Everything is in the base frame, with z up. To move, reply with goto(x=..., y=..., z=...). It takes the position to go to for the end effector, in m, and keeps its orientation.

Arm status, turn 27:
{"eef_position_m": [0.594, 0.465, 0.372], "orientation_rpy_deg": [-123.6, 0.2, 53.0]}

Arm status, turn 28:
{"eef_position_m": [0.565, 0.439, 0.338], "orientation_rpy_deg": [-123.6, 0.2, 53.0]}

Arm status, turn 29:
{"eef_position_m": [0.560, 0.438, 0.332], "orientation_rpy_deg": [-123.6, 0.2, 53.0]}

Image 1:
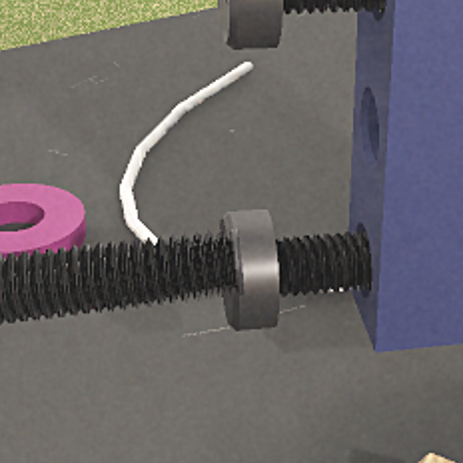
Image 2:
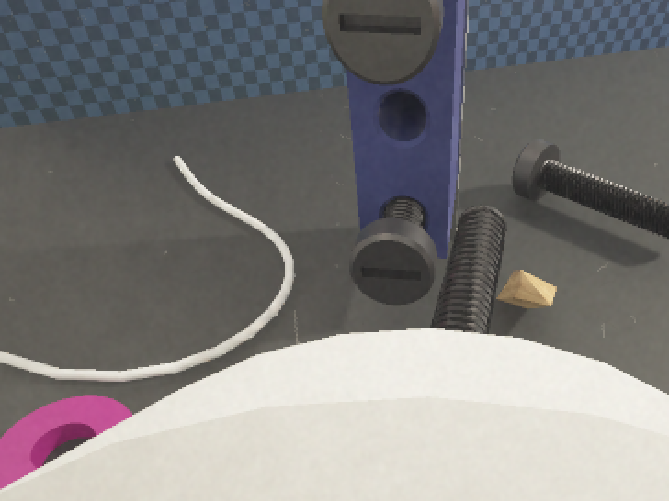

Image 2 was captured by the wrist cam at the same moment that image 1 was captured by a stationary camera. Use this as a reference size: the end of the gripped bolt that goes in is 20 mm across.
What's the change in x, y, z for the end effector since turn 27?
[-0.034, -0.027, -0.040]
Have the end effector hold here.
goto(x=0.560, y=0.438, z=0.332)
